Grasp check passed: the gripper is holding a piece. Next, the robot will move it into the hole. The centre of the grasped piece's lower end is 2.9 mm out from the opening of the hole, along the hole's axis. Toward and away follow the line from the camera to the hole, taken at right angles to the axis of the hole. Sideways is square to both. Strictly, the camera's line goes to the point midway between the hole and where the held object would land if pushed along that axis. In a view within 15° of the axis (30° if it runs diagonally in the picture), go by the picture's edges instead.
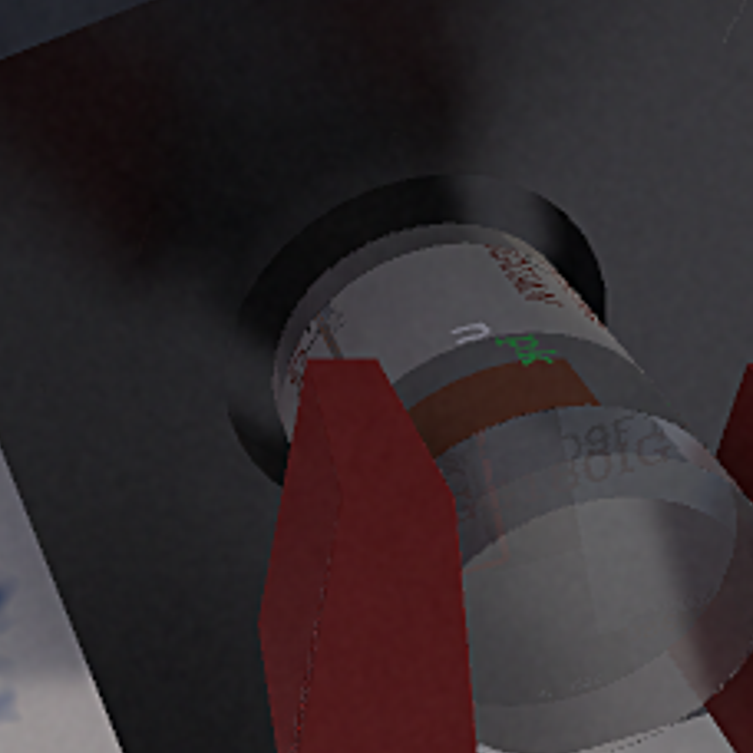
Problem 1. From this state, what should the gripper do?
It's lined up and straight, so guide it straight in.
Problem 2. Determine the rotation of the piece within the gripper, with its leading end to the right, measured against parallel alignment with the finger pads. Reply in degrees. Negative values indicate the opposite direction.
0
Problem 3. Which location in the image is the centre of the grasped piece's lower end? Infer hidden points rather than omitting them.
(416,351)
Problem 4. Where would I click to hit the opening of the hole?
(413,354)
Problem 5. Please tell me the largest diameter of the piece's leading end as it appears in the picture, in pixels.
263 px
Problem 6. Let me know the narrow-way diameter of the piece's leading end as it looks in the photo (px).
209 px
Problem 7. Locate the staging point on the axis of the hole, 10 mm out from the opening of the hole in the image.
(450,407)
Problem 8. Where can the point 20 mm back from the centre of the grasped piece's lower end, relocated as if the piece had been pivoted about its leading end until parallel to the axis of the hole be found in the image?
(497,467)
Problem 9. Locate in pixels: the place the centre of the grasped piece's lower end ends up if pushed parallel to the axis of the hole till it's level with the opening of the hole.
(406,337)
